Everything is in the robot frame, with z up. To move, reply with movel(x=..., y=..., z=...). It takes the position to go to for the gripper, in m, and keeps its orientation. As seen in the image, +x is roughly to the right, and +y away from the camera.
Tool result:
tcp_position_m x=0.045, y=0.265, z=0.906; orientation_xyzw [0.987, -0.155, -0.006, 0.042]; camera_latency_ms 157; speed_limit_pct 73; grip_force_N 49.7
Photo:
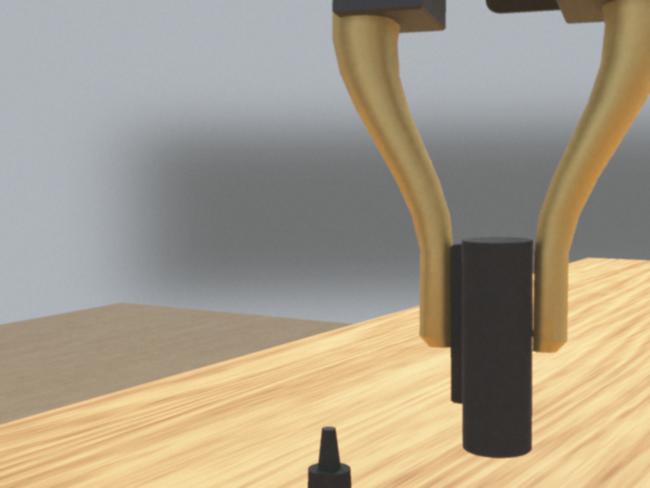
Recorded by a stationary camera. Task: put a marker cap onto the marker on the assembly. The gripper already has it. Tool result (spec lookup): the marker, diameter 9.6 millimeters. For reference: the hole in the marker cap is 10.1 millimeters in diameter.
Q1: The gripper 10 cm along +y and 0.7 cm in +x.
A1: movel(x=0.052, y=0.365, z=0.906)

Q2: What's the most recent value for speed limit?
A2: 73%

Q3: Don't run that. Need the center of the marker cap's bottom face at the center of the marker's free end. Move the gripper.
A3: movel(x=0.014, y=0.281, z=0.906)
